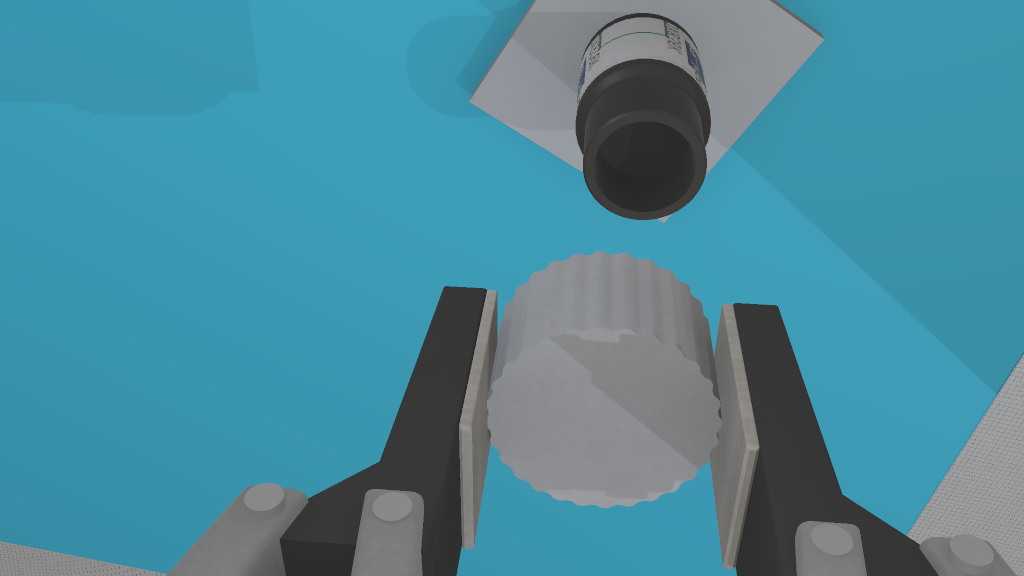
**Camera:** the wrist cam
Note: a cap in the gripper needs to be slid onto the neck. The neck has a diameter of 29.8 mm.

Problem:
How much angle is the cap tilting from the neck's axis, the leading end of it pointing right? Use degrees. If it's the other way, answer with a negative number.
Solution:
0

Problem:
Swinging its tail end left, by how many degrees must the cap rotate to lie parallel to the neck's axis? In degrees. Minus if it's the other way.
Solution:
0

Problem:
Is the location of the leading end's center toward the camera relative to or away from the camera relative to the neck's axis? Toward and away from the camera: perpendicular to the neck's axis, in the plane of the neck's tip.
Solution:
Toward

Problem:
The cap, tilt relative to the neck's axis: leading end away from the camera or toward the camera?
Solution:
Away

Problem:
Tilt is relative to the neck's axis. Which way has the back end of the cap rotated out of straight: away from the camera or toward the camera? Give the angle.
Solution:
Toward the camera, 2°

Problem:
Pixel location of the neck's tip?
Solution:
(644, 168)

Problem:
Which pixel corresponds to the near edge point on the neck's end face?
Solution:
(644, 113)

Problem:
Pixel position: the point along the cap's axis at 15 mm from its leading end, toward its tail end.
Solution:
(602, 397)

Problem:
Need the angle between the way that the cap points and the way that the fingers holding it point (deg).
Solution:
0 deg

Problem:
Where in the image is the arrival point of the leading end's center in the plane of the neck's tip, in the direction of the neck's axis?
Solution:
(608, 144)

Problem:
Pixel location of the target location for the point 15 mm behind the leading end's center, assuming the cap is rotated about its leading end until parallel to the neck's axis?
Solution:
(602, 399)
